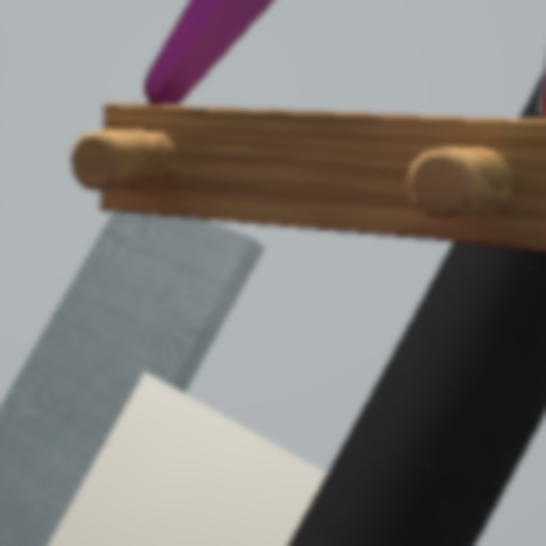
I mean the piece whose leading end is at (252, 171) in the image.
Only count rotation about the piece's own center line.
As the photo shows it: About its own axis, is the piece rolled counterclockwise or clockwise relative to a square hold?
Counterclockwise
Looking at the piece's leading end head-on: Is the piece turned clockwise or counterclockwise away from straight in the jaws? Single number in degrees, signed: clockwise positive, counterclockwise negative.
-20
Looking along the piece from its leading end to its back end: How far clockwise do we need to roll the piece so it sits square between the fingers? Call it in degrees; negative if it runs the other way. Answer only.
20
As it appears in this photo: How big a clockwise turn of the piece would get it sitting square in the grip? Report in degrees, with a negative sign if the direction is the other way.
20
